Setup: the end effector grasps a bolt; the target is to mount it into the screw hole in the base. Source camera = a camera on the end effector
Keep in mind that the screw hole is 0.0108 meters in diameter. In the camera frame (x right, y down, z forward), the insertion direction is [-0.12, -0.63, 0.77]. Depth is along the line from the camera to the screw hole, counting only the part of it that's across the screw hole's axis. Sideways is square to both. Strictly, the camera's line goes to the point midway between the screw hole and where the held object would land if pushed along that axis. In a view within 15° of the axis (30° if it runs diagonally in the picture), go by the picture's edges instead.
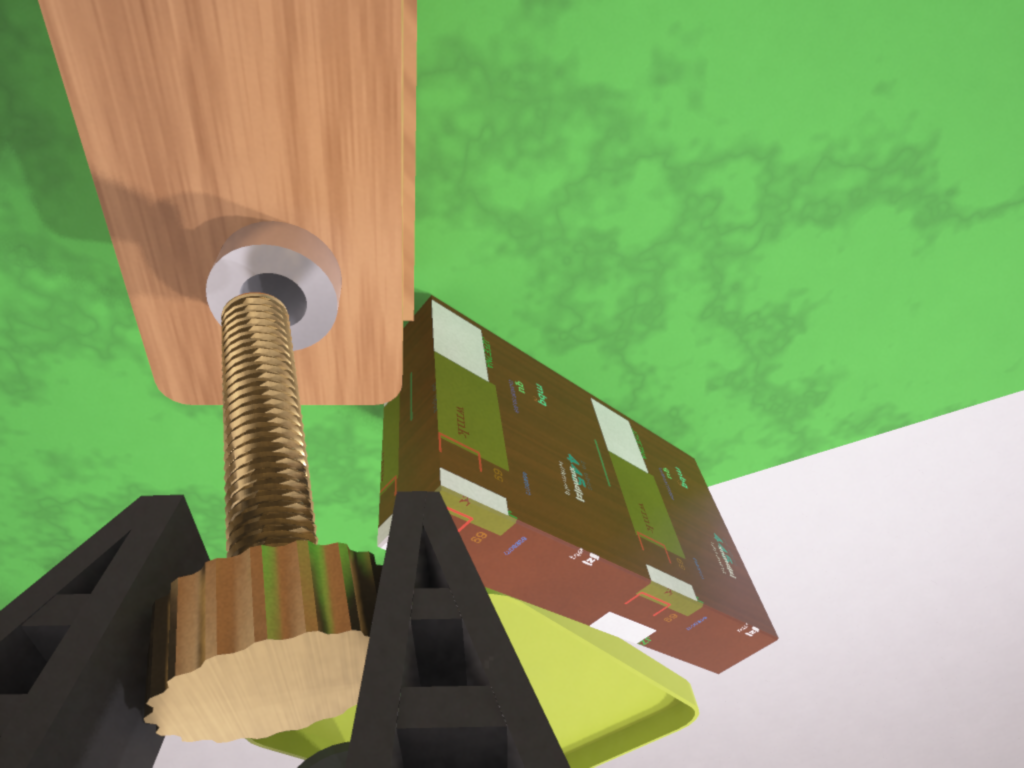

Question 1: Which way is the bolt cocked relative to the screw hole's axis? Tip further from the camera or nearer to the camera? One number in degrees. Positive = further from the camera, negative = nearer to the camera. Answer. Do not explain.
-2
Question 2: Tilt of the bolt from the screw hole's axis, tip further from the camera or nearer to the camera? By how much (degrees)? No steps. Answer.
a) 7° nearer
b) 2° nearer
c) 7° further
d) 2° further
b
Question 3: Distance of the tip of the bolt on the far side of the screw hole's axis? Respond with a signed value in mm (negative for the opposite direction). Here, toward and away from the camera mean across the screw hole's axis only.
-1.5
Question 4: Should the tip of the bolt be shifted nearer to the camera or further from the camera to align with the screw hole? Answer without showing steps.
further
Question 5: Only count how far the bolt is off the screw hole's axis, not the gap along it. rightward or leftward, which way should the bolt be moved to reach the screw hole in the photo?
rightward
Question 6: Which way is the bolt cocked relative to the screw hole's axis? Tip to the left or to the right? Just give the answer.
left
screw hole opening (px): (273, 301)
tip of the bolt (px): (255, 316)
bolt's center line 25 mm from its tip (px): (264, 438)
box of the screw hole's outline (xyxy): [238, 273, 307, 328]
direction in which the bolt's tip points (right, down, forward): [-0.30, -0.70, 0.64]
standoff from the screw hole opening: 7.7 mm
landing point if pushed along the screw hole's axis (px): (263, 290)
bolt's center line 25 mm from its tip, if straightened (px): (218, 425)
